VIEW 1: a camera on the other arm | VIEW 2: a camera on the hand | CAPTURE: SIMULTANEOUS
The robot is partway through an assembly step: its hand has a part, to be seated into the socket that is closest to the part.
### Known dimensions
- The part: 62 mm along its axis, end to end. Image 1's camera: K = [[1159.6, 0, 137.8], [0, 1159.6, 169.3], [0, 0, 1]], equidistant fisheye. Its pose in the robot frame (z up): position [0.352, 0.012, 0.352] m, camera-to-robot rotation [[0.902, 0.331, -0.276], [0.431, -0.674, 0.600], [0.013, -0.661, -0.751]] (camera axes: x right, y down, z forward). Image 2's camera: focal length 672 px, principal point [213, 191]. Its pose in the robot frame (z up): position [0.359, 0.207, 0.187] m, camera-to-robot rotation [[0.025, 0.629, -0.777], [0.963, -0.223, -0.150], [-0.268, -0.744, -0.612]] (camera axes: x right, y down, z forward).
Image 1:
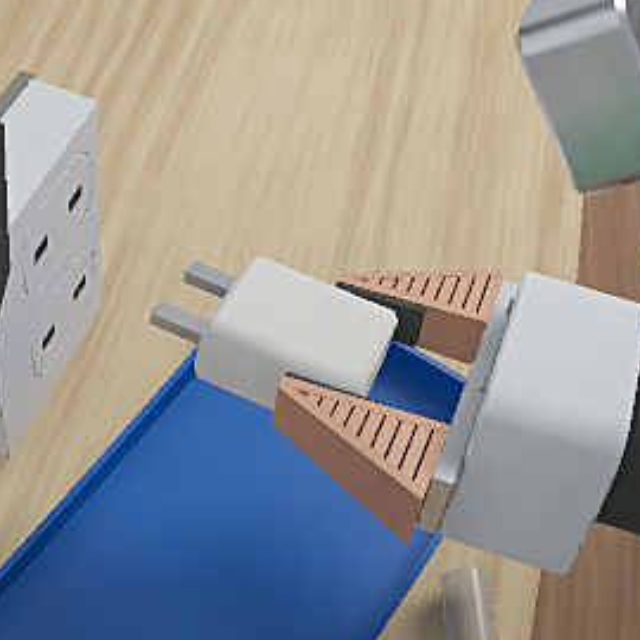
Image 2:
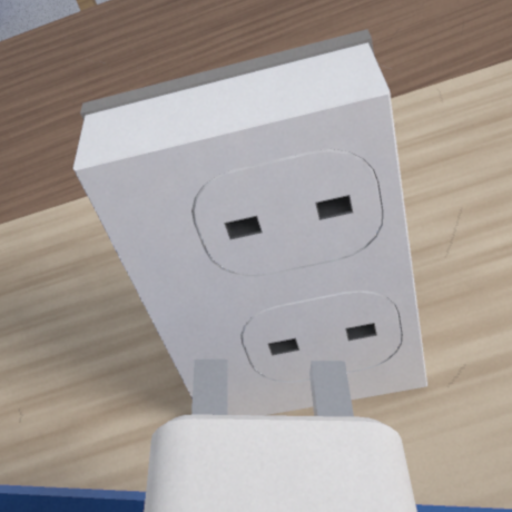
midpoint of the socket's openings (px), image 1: [58, 223]
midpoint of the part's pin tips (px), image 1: [171, 290]
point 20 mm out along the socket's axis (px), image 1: [118, 247]
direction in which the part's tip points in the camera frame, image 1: [-0.88, -0.36, 0.30]
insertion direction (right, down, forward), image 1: [-0.90, -0.33, 0.28]
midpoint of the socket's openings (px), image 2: [288, 217]
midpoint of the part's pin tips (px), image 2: [268, 364]
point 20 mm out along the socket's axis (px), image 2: [298, 279]
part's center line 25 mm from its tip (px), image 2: [276, 493]
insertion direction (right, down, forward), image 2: [-0.02, -0.63, 0.78]
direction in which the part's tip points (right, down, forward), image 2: [0.02, -0.64, 0.77]
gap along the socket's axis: 40.9 mm
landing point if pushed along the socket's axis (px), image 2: [253, 221]
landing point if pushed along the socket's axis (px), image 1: [45, 240]

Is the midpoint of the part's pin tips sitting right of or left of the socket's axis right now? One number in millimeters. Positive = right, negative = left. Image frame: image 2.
-8.3

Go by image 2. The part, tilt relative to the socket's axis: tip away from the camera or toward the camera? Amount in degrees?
0 degrees

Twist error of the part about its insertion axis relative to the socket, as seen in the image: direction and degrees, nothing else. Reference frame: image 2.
clockwise 16°

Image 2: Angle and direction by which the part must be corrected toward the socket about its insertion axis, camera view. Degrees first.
16° counterclockwise

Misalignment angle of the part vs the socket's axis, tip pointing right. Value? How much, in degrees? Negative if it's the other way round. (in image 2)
2

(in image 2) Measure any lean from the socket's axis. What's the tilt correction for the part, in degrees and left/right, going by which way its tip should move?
2° left
